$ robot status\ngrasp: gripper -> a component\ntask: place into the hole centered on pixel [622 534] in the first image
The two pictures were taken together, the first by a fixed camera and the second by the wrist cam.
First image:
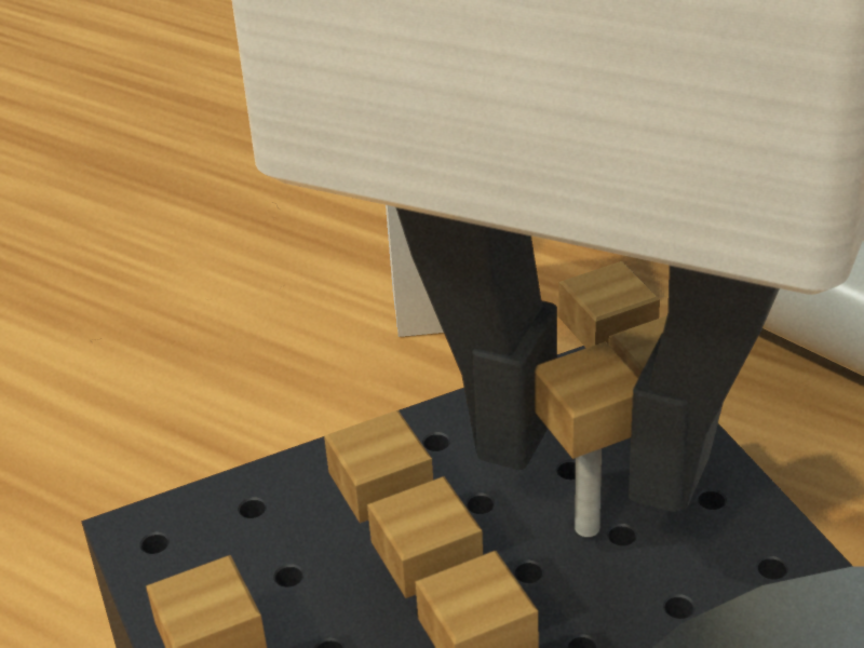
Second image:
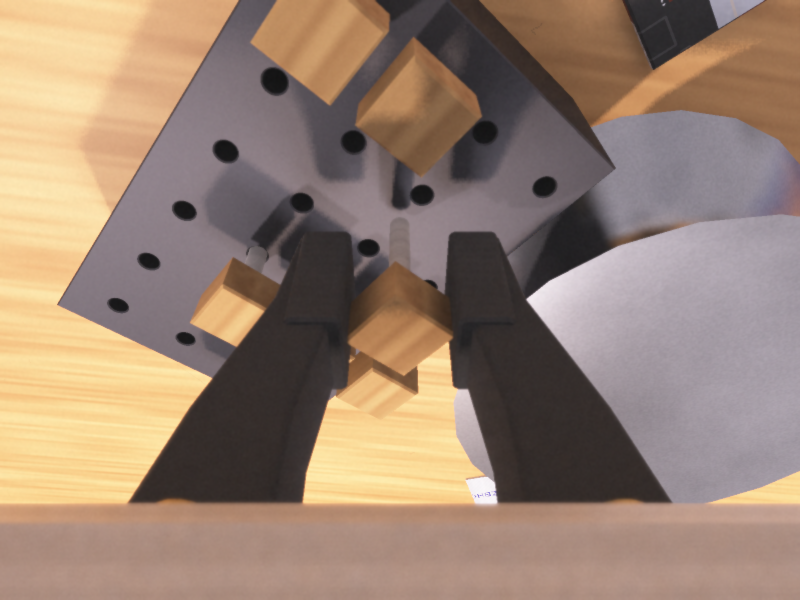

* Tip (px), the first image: (587, 527)
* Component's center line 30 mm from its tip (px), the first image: (589, 392)
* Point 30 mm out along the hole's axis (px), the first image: (627, 401)
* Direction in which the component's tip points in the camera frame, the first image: [0.05, 0.78, 0.62]
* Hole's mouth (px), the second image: (422, 195)
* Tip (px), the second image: (399, 225)
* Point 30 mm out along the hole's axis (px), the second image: (427, 288)
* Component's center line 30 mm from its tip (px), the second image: (399, 326)
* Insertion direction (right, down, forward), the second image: [0.00, -0.66, 0.75]
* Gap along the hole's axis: 4.3 mm
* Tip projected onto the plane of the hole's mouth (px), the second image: (399, 214)
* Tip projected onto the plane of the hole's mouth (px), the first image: (587, 545)

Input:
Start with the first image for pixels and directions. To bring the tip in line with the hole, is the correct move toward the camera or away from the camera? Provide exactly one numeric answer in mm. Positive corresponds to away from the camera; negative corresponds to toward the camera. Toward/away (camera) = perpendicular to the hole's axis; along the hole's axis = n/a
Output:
+2.9

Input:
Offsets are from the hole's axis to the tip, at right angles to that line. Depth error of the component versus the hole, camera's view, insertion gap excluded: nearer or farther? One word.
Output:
nearer

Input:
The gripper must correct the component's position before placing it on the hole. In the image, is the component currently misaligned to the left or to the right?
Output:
To the left
